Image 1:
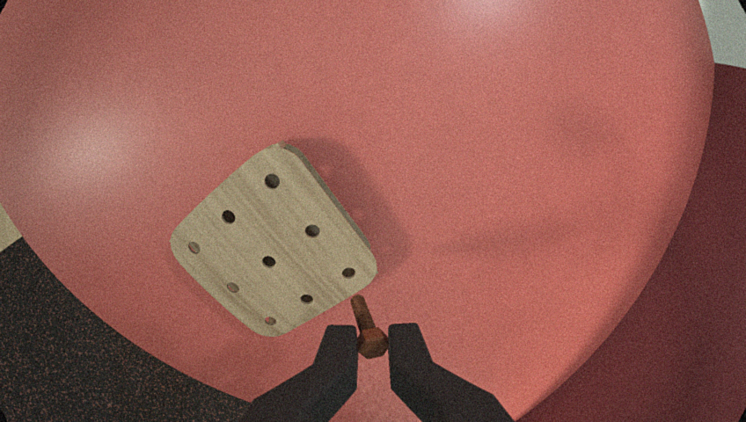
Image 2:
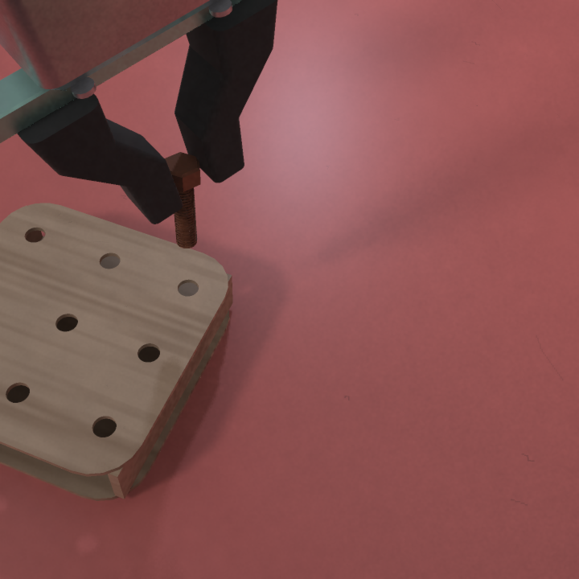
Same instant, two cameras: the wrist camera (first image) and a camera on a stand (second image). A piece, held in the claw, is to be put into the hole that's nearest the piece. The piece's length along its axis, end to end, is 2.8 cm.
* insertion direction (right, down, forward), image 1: [-0.18, -0.35, 0.92]
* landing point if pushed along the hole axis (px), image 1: (351, 272)
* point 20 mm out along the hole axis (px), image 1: (354, 300)
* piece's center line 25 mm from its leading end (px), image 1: (372, 342)
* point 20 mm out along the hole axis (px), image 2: (183, 245)
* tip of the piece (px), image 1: (357, 300)
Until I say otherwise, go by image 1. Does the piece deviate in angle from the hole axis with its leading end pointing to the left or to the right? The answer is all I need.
left
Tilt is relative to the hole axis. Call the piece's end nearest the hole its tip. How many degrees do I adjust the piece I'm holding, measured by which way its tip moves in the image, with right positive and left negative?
4°
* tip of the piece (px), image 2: (186, 242)
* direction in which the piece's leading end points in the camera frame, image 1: [-0.24, -0.27, 0.93]
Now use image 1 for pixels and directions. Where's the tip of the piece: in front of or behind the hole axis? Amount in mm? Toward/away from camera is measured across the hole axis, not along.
in front, 0.2 mm
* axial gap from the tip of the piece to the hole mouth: 20.2 mm
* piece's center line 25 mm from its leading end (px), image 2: (181, 172)
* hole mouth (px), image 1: (348, 273)
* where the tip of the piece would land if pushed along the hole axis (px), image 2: (191, 285)
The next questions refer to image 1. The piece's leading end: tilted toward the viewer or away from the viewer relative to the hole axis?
away
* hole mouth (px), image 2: (188, 287)
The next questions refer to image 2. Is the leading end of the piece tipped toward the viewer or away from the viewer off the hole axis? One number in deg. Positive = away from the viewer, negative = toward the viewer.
-6
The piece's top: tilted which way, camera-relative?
Away from the camera.
